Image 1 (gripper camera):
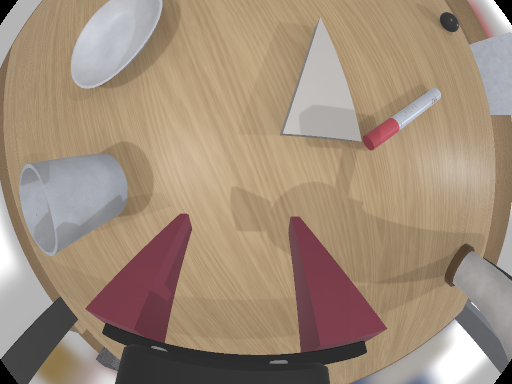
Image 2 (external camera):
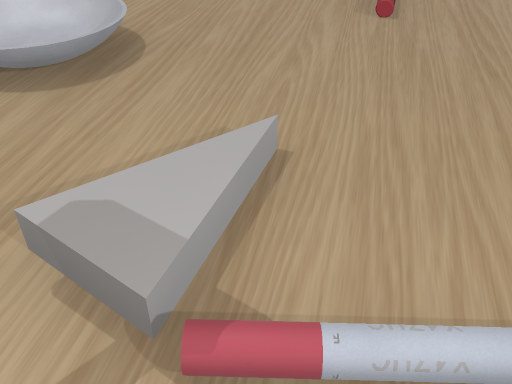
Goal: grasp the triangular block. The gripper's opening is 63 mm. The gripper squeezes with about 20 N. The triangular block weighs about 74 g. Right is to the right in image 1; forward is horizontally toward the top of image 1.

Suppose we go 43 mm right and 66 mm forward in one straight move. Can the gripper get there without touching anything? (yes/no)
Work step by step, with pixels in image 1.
Path of the gripper's tip: [238, 223] to [311, 114]
Height above the table: 58 mm to 58 mm
Nothing is in the way.
Answer: yes
